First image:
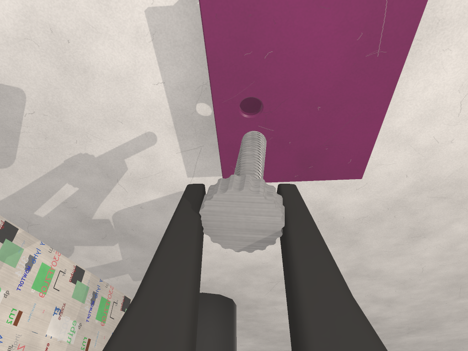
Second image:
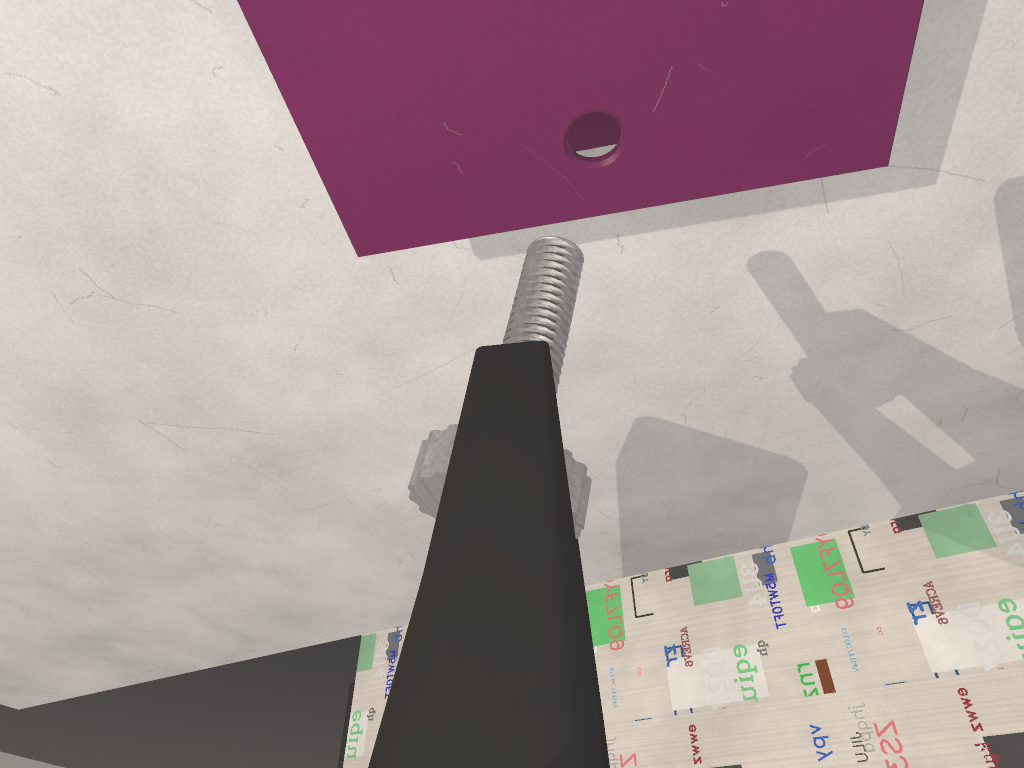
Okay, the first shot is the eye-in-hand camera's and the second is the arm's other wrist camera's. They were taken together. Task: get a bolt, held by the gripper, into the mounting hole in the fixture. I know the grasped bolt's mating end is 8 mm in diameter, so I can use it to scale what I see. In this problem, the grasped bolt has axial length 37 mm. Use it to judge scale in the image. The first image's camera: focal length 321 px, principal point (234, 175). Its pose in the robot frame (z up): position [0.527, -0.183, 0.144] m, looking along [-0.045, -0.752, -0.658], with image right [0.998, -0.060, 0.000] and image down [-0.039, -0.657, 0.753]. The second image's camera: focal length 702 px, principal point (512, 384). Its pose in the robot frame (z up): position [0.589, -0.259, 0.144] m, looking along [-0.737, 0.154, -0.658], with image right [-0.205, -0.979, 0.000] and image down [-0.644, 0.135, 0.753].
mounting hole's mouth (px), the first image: (250, 107)
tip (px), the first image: (254, 141)
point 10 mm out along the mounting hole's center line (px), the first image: (251, 124)
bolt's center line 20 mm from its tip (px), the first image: (248, 178)
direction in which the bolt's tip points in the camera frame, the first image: [0.13, -0.58, 0.81]
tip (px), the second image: (555, 255)
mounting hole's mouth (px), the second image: (595, 140)
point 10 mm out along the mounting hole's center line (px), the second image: (600, 175)
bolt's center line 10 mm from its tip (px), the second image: (541, 313)
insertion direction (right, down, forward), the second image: [0.00, -0.75, 0.66]
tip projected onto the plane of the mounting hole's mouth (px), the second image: (548, 147)
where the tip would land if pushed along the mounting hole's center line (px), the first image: (251, 91)
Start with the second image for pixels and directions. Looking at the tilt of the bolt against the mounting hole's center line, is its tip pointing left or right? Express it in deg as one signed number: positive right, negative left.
13
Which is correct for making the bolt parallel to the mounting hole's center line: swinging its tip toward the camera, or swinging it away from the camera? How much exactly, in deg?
7 degrees away
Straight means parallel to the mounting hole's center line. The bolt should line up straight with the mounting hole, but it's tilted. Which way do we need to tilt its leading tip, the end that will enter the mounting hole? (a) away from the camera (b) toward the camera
a
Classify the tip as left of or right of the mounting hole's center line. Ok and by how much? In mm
7.4 mm left
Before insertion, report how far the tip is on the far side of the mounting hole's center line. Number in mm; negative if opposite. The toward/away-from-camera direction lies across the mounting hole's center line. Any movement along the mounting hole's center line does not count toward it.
0.1
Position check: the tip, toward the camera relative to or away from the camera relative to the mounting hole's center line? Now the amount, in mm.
0.1 mm away
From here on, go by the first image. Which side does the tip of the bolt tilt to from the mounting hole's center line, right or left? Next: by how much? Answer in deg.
6 degrees right
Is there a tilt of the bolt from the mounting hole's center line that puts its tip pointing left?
no
